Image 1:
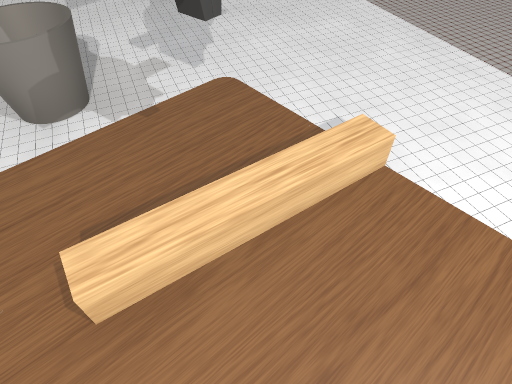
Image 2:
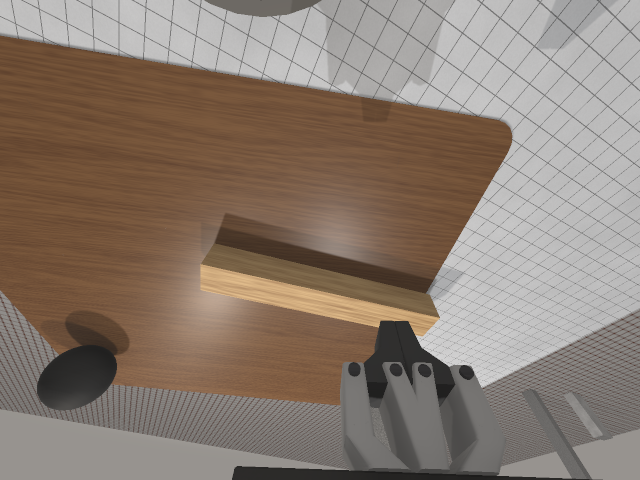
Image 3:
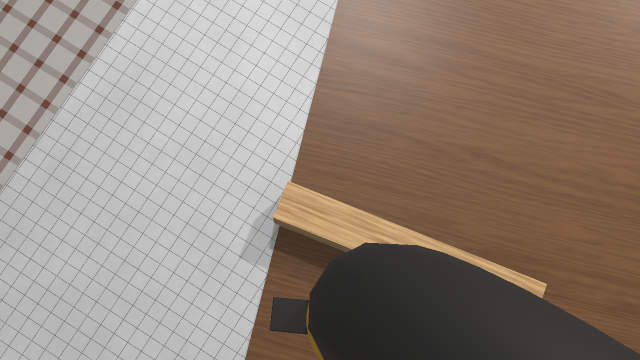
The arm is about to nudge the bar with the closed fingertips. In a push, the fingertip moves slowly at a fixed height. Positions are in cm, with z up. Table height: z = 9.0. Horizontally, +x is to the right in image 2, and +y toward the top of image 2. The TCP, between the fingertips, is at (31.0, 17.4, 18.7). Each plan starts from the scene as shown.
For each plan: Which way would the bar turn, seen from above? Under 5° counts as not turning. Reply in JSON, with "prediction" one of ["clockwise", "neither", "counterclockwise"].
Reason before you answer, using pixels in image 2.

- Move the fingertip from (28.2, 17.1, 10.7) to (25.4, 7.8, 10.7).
Center of mass: (324, 292)
Path: (329, 240) to (299, 317)
Looking along the push, its line passes 1.4 cm right of the center of mass.
Pushing on the right turns it counterclockwise.
Answer: {"prediction": "counterclockwise"}

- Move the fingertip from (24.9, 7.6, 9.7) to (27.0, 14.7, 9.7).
Center of mass: (324, 292)
Path: (295, 309) to (314, 255)
Looking along the push, its line passes 1.8 cm left of the center of mass.
Pushing on the left turns it clockwise.
Answer: {"prediction": "clockwise"}

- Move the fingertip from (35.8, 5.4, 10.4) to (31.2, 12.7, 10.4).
Center of mass: (324, 292)
Path: (401, 332) to (364, 280)
Looking along the push, its line passes 3.8 cm right of the center of mass.
Pushing on the right turns it counterclockwise.
Answer: {"prediction": "counterclockwise"}

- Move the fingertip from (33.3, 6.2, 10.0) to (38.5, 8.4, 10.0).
Center of mass: (324, 292)
Path: (376, 323) to (434, 310)
Looking along the push, its line passes 6.7 cm right of the center of mass.
Pushing on the right turns it counterclockwise.
Answer: {"prediction": "counterclockwise"}

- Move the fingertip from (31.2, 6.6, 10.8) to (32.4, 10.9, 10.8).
Center of mass: (324, 292)
Path: (358, 327) to (375, 298)
Looking along the push, its line passes 4.5 cm right of the center of mass.
Pushing on the right turns it counterclockwise.
Answer: {"prediction": "counterclockwise"}

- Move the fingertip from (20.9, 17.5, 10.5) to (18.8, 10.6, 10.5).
Center of mass: (324, 292)
Path: (232, 233) to (226, 295)
Looking along the push, its line passes 8.5 cm right of the center of mass.
Pushing on the right turns it counterclockwise.
Answer: {"prediction": "counterclockwise"}
